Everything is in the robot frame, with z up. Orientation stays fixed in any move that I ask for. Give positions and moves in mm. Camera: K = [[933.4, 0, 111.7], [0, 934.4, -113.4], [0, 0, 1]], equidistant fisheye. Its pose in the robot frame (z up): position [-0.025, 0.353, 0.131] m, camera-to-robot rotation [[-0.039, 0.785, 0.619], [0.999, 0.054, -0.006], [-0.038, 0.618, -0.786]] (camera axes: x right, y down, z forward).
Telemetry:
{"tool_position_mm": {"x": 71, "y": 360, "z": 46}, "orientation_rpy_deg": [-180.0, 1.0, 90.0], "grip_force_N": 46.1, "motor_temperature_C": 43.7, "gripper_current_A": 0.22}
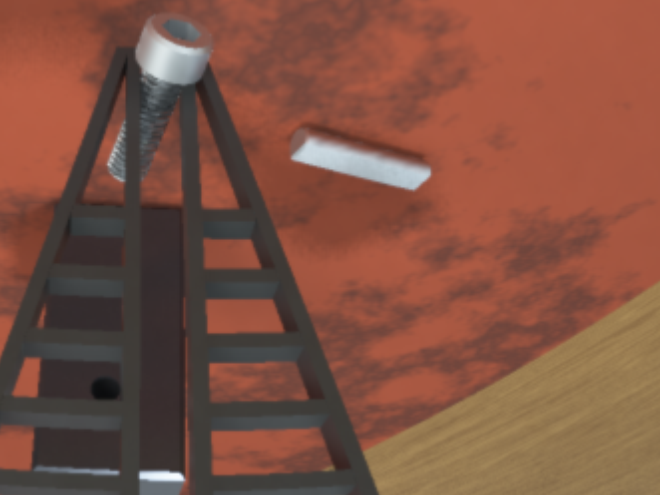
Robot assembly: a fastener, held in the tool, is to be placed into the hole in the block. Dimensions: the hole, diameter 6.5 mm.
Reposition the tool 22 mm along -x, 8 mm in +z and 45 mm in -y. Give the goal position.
{"x": 49, "y": 315, "z": 54}
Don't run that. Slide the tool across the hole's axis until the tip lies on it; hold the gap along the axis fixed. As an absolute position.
{"x": 71, "y": 360, "z": 45}
